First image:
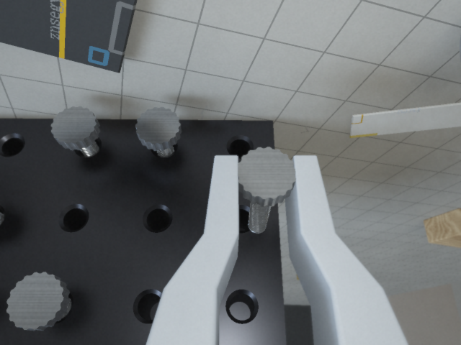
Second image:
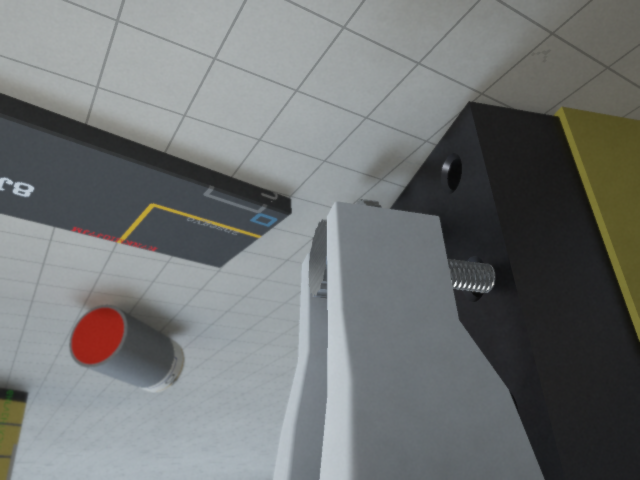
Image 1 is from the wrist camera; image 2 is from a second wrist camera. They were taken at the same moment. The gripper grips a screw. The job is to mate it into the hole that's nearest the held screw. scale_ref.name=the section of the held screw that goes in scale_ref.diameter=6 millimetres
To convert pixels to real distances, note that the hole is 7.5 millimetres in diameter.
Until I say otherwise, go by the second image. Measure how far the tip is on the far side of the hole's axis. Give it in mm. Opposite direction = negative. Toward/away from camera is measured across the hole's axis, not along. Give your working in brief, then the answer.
The second image: tip at (488, 278), hole at (473, 278)
The first image: tip at (257, 225), hole at (240, 218)
Let g be the gap along the axis, d the offset away from the second image's camera, and s the offset downward in the second image
s ≈ -0.3 mm
In the second image it looks -2.7 mm out along the axis: 0.85 g + 0.53 d = -2.7
In the first image it looks 5.5 mm across the axis (right is positive): -0.95 d - 0.32 s = 5.5
Solving: g = 0.4 mm, d = -5.7 mm
Answer: -5.7

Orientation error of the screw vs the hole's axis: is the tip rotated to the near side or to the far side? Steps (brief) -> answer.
Tip at (488, 278)
30 mm back along its center line: (344, 261)
If it were straight, that would be at (345, 268)
The difference has a component of 1.9 px to the far side
At about 1.69 px/mm, that's 1.9 / 1.69 = 1.1 mm
Its tail end leans asin(1.1 / 30) = 2° that way, so its tip points to the near side
Answer: near side

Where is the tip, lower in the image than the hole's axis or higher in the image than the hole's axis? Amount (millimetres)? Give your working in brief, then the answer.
Tip at (488, 278), hole at (473, 278)
Gap along the axis ≈ 0.3 mm
Pushed straight in, it lands at (489, 278)
Its miss has a component of 1.4 px toward the top of the picture
Scale that way ≈ 4.89 px/mm
Offset = 1.4 / 4.89 = 0.3 mm
Answer: higher, 0.3 mm

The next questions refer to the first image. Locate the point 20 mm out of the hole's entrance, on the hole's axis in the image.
(243, 195)

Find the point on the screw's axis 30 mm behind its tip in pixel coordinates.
(264, 181)

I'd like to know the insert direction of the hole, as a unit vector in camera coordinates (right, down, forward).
[-0.01, 0.44, 0.90]

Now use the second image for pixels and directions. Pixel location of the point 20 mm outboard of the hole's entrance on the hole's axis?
(385, 272)

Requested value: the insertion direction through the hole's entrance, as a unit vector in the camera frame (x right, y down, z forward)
[0.96, 0.08, 0.26]

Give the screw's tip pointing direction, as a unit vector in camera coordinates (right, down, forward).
[0.97, 0.12, 0.22]

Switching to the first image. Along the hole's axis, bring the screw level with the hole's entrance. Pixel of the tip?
(257, 225)

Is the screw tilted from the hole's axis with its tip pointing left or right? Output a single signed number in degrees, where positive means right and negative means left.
1
